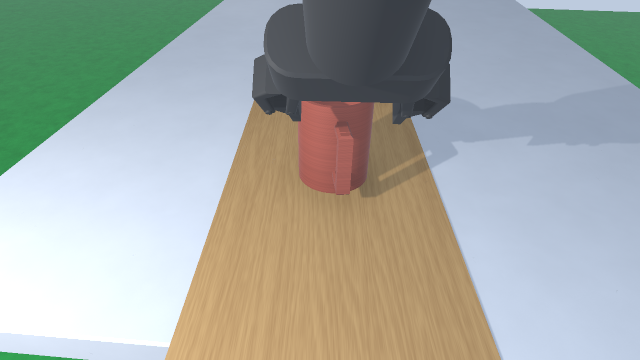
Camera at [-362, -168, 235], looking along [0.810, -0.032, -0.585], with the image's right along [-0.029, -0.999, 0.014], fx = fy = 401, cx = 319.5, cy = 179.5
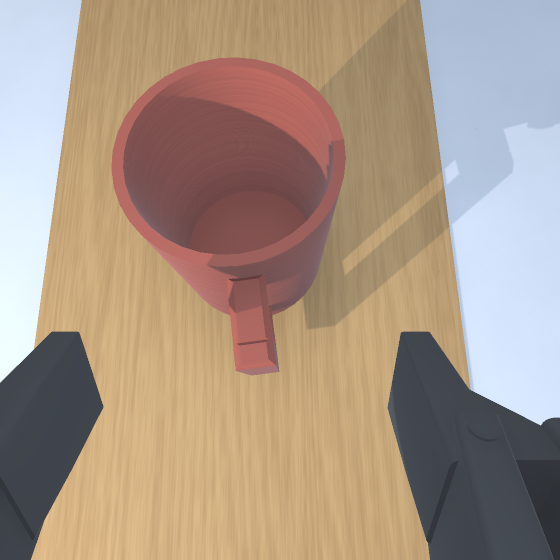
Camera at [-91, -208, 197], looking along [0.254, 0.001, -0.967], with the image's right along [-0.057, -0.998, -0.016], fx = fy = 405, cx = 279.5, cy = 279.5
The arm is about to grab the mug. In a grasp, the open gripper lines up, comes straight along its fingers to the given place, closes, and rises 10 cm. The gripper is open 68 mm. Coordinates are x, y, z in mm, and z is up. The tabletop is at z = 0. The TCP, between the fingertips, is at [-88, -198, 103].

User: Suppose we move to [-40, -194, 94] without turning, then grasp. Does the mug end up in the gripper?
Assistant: No

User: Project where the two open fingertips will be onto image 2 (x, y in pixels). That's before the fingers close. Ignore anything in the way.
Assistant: [102, 199] and [347, 198]

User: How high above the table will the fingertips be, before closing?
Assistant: 94 mm

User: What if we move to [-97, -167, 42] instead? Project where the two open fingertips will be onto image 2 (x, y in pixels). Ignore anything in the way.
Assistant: [83, 406] and [266, 406]

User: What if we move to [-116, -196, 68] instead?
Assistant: [135, 474] and [366, 476]

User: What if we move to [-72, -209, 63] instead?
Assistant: [183, 325] and [388, 325]

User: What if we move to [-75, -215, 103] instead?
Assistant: [168, 309] and [459, 309]

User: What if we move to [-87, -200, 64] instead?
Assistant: [152, 373] and [365, 374]
